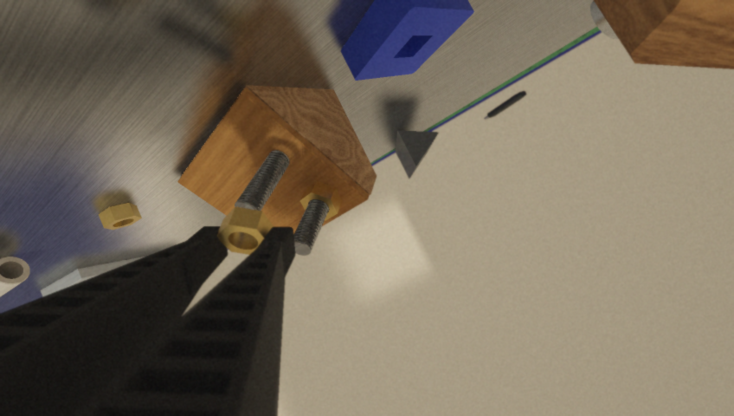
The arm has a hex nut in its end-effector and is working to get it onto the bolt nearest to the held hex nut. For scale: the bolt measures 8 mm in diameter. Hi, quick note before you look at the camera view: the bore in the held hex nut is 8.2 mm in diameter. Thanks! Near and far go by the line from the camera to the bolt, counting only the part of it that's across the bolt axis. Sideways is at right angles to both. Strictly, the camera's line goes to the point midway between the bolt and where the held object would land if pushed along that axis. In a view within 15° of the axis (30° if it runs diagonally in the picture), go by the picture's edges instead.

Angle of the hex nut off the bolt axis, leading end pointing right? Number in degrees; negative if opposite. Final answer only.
-10

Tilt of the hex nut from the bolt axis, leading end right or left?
left

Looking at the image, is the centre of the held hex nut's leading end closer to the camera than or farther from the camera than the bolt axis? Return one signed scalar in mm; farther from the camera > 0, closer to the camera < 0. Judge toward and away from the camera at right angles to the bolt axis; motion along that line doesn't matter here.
-4

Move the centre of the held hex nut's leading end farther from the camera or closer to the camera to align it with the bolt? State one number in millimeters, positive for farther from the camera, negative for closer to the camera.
4
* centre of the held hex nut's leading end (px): (249, 222)
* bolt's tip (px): (245, 210)
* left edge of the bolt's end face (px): (234, 204)
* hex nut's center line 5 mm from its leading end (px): (245, 236)
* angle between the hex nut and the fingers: 27°
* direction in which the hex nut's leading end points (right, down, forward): [0.04, -0.73, 0.68]

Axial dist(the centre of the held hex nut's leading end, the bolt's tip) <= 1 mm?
no
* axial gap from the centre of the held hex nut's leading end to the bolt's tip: 5 mm
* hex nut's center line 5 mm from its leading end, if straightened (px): (241, 235)
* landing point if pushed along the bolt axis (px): (257, 209)
